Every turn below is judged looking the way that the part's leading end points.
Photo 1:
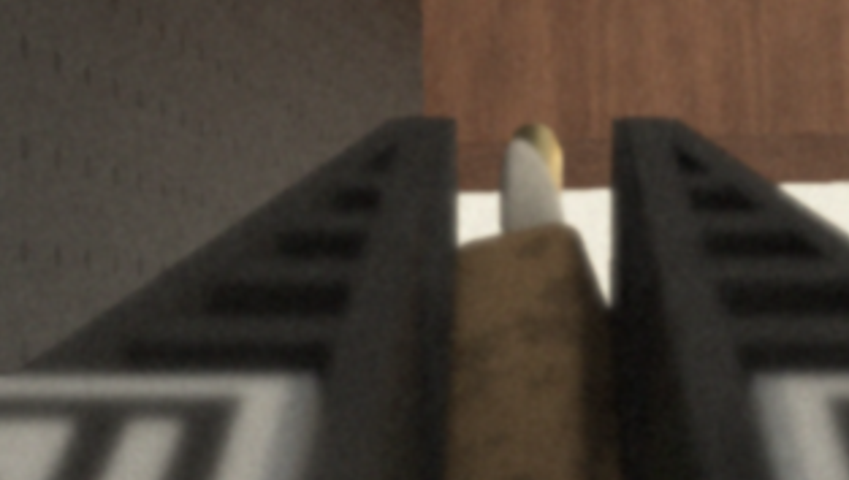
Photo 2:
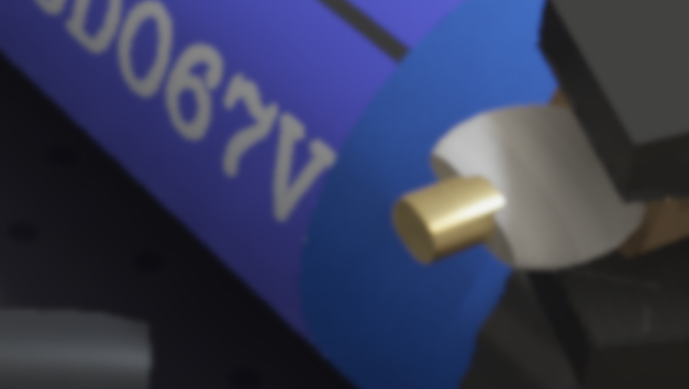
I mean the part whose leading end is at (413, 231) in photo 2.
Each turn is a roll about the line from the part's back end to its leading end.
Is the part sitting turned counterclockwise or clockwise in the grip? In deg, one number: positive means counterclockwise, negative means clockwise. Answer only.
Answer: 16

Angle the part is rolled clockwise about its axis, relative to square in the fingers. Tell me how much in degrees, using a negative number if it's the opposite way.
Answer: -16
